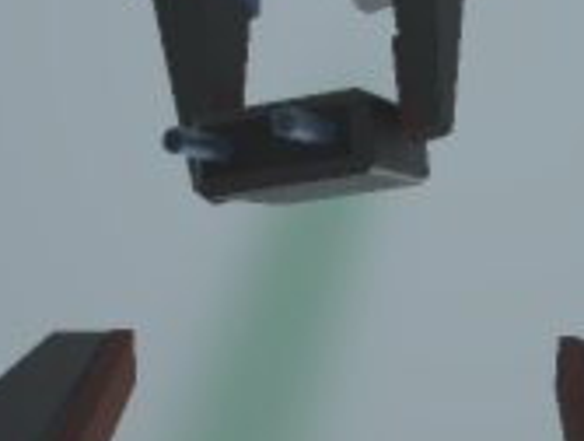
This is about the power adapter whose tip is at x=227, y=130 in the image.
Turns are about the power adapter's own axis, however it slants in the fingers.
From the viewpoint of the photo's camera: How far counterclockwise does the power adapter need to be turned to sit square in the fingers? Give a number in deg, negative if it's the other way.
+7
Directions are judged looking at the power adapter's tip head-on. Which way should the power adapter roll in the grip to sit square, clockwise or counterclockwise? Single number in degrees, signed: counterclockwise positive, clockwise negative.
+7
